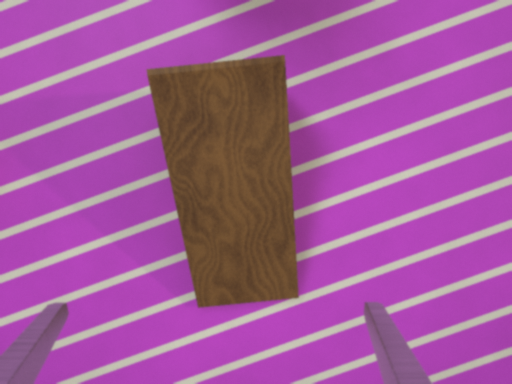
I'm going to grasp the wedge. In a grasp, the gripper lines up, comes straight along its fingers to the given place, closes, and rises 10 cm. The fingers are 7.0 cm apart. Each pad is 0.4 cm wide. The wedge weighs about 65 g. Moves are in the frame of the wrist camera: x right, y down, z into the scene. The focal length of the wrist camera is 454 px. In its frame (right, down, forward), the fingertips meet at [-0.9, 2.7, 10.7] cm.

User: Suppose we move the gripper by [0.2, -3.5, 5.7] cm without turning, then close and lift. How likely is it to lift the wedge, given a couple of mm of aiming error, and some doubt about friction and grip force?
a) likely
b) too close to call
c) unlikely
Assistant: b
